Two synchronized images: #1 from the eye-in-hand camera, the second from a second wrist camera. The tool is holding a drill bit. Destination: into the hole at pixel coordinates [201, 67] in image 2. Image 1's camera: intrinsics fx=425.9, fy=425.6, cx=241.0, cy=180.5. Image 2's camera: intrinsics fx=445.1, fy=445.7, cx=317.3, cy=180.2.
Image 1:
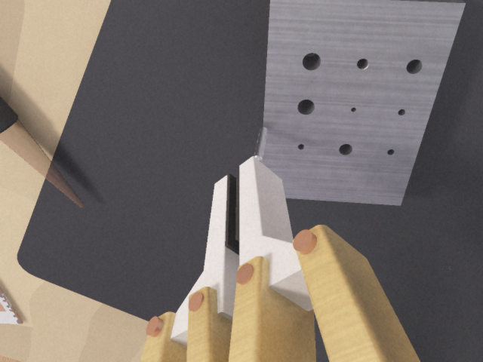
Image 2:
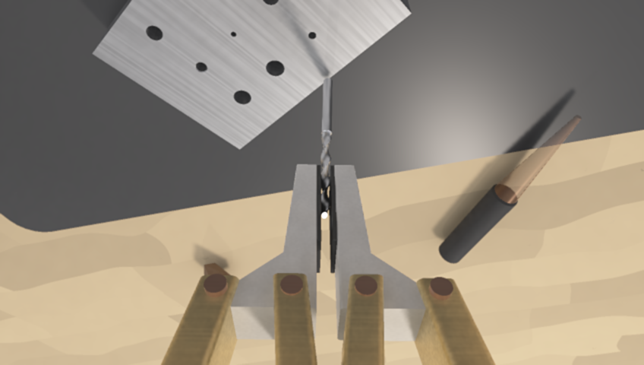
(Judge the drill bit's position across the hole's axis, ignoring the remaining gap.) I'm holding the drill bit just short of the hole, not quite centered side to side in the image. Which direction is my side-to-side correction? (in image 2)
Leftward.

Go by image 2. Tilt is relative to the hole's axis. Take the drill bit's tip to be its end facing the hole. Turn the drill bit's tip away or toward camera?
away
